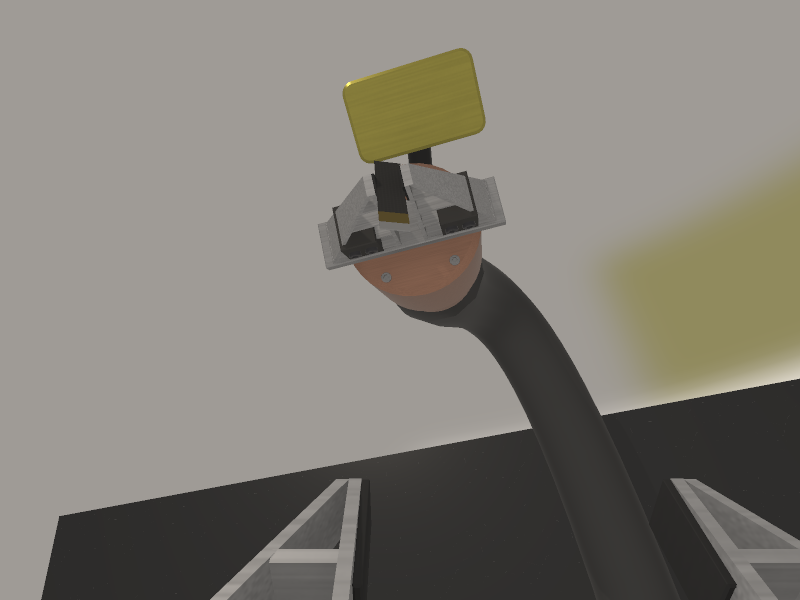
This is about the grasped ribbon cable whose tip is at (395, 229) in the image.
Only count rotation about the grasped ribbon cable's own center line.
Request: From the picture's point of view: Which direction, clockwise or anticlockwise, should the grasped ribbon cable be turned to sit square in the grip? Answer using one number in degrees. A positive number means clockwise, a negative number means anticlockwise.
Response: -25
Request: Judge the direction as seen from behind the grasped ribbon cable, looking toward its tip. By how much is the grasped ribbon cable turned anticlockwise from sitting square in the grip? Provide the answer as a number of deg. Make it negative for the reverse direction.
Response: +25
